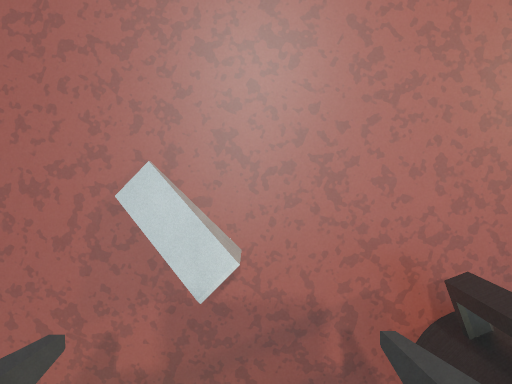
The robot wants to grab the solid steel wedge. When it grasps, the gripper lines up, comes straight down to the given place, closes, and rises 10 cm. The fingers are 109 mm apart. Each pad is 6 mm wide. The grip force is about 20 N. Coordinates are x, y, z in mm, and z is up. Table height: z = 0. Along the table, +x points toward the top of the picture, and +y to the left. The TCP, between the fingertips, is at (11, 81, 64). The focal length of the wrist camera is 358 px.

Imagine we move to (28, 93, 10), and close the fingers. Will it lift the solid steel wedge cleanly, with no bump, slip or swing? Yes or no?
Yes

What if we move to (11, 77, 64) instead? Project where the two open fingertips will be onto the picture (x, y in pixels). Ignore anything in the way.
(77, 341) and (392, 337)

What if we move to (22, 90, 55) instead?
(51, 302) and (348, 299)

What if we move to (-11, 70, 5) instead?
(148, 328) and (359, 326)

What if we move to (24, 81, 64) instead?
(64, 306) and (380, 303)
